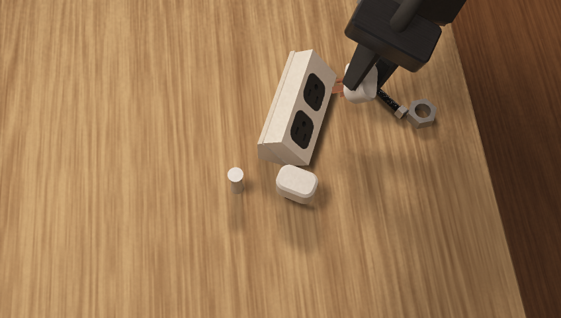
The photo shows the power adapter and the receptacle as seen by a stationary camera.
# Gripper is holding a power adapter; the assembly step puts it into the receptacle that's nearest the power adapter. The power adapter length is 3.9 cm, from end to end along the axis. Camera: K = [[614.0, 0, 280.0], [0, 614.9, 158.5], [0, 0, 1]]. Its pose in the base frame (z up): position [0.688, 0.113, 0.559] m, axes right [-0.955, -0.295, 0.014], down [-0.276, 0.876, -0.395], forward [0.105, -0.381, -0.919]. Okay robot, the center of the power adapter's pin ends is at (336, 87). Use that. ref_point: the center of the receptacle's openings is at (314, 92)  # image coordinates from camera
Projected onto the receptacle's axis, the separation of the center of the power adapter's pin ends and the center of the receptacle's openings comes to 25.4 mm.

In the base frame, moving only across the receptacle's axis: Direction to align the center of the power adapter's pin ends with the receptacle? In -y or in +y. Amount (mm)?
+y, 2.8 mm

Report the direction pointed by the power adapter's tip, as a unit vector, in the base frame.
[0.73, 0.03, -0.68]

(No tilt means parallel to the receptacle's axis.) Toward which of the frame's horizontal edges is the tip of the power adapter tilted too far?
Toward the bottom edge

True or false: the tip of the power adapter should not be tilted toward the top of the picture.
False

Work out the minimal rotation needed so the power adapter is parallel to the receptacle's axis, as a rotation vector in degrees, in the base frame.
[-1, -4, -1]

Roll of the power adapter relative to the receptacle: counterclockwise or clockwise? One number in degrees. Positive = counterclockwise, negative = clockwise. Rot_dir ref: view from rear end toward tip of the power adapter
+15

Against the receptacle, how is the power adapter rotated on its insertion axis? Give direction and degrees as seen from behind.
Anticlockwise 15°

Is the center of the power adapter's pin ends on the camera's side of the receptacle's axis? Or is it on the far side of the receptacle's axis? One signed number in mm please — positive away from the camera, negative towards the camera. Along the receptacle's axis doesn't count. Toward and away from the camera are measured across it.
+2.0
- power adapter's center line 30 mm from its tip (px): (362, 81)
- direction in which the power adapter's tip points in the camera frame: [-0.72, 0.10, 0.69]
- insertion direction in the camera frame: [-0.76, 0.03, 0.65]
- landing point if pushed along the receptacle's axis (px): (315, 90)
